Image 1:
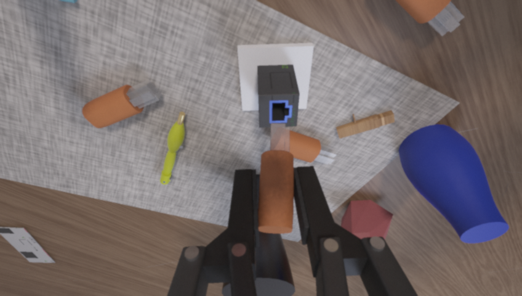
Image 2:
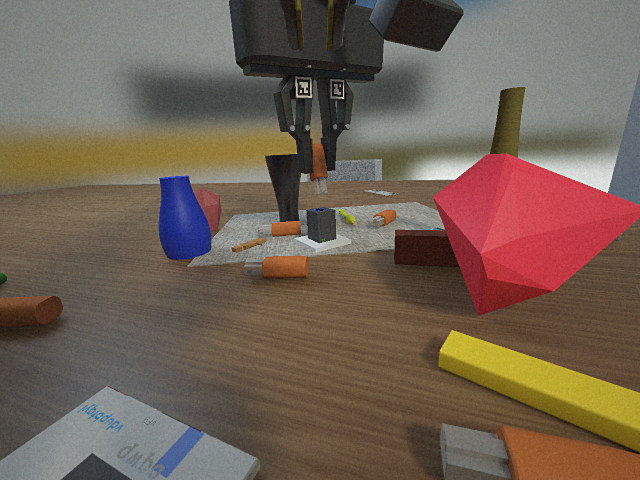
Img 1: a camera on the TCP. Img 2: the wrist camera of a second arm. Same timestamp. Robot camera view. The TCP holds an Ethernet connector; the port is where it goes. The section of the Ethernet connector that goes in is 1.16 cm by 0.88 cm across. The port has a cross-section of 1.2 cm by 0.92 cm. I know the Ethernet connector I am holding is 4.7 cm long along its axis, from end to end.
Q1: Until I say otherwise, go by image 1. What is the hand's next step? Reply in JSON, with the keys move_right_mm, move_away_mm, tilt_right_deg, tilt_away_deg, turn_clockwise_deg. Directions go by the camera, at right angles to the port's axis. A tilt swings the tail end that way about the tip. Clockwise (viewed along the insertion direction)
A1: {"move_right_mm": 1.2, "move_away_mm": 1.3, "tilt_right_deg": 7, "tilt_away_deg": -19, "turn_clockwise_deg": 1}
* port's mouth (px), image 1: [278, 111]
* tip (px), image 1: [278, 129]
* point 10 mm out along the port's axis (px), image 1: [279, 124]
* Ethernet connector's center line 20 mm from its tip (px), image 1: [276, 167]
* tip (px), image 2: [321, 194]
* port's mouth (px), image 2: [320, 209]
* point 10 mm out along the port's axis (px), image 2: [320, 199]
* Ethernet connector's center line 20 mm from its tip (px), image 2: [318, 174]
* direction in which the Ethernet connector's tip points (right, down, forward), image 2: [0.15, 0.99, -0.03]
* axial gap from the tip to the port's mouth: 15.2 mm
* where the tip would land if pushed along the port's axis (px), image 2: [322, 209]
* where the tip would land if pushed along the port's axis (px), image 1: [276, 110]
